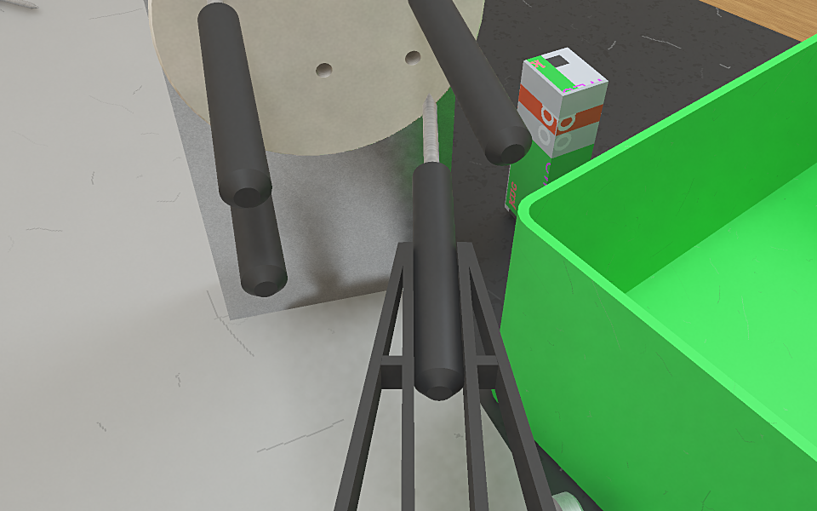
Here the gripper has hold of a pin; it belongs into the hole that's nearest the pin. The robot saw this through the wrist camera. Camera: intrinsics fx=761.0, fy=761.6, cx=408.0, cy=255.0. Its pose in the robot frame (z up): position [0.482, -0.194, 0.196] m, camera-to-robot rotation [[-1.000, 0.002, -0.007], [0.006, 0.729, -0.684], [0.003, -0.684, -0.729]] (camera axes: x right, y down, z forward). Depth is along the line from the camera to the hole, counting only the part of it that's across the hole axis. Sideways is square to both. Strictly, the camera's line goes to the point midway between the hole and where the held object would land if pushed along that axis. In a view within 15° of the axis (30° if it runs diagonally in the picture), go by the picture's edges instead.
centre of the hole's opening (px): (412, 58)
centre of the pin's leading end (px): (429, 94)
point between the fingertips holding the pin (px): (434, 252)
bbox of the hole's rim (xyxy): [405, 50, 420, 65]
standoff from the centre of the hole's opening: 8 mm
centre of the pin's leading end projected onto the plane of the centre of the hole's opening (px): (419, 72)
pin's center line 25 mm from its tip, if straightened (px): (463, 166)
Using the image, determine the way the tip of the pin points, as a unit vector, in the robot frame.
[-0.01, -1.00, -0.03]
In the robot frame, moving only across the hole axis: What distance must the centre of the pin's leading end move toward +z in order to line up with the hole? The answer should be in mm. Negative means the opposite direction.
4
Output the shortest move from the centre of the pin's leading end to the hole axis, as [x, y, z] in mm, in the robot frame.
[1.5, 0.4, 4.0]
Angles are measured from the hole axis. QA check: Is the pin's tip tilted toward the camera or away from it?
The tip is tilted 7° away from the camera.
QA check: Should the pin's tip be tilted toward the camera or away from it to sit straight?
The tip should be tilted 7° toward the camera.
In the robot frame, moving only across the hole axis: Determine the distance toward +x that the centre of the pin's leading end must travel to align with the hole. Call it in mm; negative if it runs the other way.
1
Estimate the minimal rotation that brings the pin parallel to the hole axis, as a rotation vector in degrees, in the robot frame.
[-1, 0, 14]
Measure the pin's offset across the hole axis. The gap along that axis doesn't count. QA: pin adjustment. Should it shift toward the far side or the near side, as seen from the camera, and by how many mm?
Near side, 4 mm
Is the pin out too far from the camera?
Yes
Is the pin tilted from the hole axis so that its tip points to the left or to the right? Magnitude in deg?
13° right
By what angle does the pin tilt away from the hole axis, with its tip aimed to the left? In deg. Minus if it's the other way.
-13
